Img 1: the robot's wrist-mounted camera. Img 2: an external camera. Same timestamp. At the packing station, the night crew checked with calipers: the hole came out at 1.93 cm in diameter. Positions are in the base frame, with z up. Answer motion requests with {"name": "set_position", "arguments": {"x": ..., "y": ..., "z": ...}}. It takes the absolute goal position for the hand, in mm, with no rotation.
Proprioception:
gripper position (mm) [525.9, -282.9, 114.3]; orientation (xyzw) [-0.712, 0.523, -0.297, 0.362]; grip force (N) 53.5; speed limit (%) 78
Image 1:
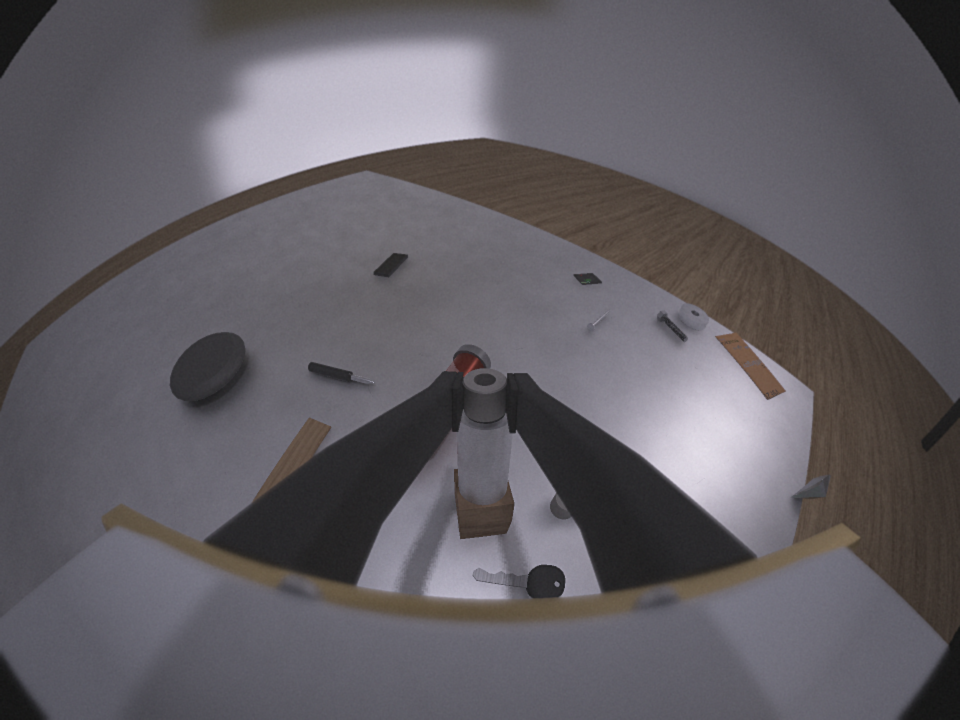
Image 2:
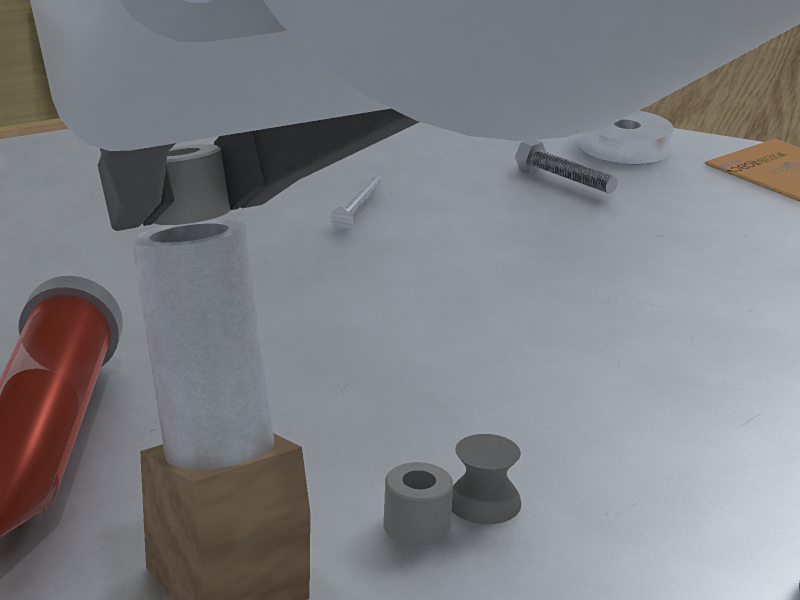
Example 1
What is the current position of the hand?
[525.9, -282.9, 114.3]
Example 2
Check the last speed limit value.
78%
